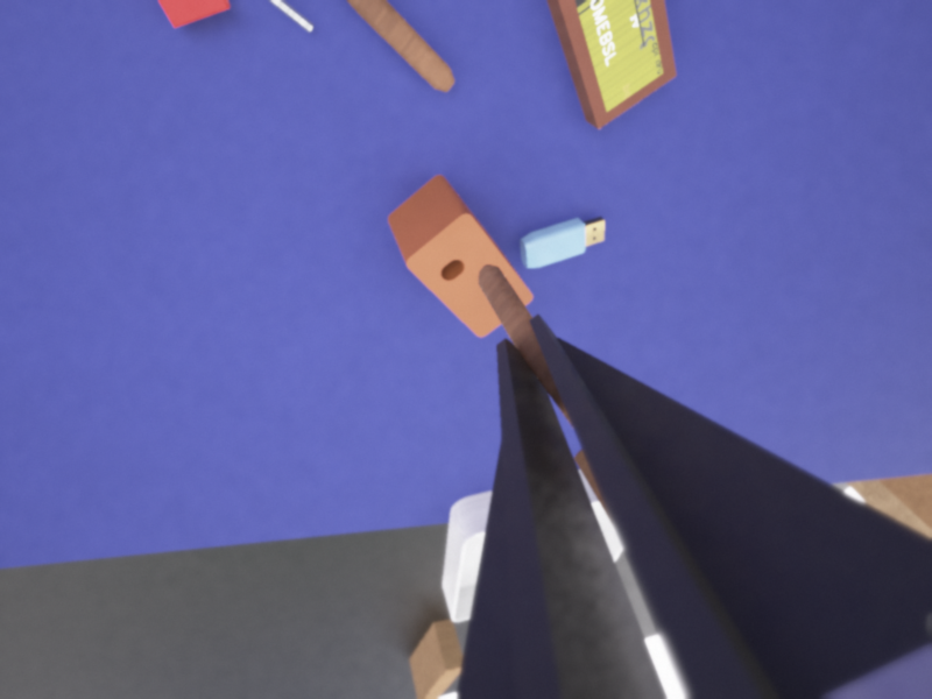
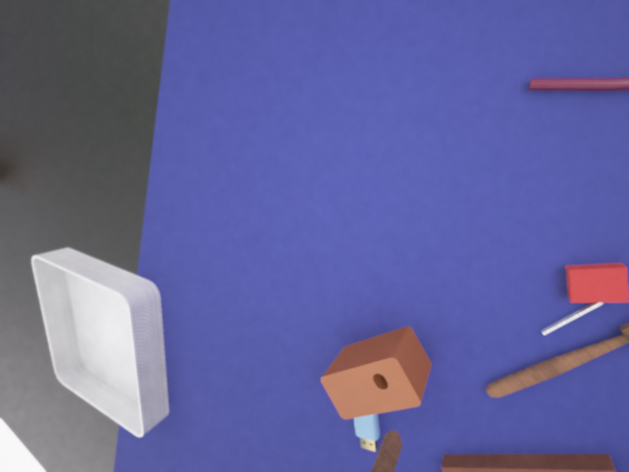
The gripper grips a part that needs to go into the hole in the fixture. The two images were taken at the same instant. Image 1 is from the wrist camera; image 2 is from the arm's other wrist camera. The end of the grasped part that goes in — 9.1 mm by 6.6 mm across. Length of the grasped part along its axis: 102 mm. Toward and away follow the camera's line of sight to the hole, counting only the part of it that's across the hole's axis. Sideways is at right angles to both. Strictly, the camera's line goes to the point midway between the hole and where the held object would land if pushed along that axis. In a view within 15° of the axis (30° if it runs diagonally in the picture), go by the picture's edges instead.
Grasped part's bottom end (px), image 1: (485, 270)
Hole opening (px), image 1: (452, 270)
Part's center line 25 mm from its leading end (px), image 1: (512, 314)
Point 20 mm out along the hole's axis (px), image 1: (467, 298)
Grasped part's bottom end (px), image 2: (395, 434)
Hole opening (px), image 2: (380, 381)
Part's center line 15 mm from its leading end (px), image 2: (386, 459)
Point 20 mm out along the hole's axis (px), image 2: (369, 404)
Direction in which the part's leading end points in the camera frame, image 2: [0.45, -0.25, 0.85]
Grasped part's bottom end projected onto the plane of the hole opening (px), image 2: (408, 396)
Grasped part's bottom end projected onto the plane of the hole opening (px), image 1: (460, 231)
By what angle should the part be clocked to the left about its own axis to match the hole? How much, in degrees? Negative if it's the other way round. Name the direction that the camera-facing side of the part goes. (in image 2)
-16
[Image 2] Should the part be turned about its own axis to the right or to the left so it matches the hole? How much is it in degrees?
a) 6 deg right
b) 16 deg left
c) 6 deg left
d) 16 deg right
d
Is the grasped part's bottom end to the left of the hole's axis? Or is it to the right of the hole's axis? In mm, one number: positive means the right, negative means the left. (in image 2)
+17
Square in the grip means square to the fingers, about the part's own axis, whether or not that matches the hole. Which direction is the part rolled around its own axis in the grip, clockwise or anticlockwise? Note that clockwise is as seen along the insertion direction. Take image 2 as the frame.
Anticlockwise
